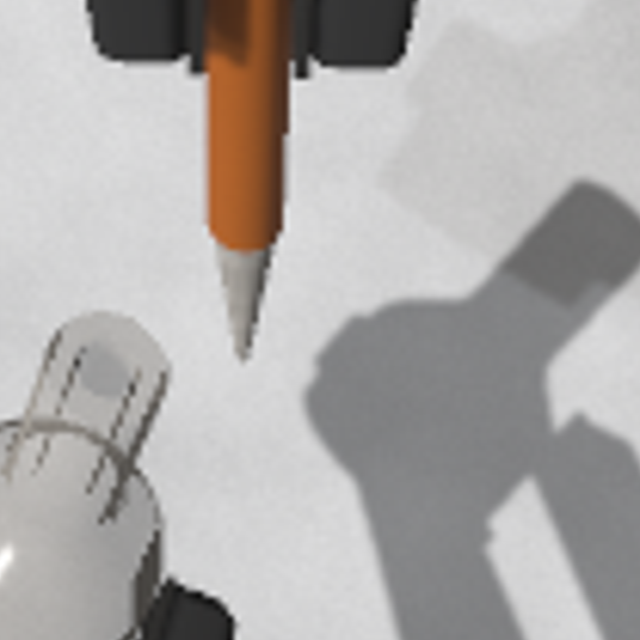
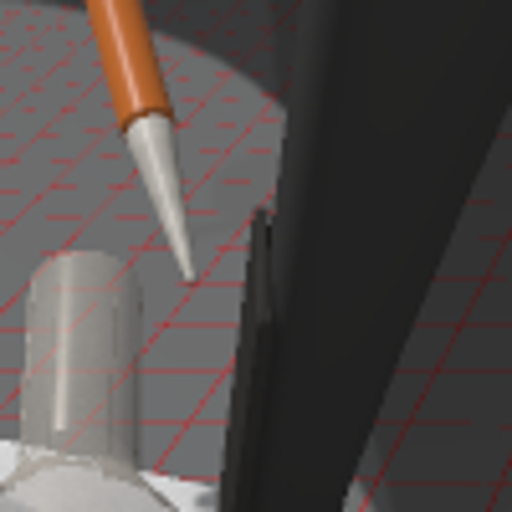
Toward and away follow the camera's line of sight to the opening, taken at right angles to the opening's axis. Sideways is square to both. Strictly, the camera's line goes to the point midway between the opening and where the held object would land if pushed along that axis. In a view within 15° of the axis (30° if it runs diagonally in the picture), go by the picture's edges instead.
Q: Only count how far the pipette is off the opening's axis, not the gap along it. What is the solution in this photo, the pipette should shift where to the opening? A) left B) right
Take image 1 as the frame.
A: A

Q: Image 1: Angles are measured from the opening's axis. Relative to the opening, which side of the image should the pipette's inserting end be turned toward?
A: Left
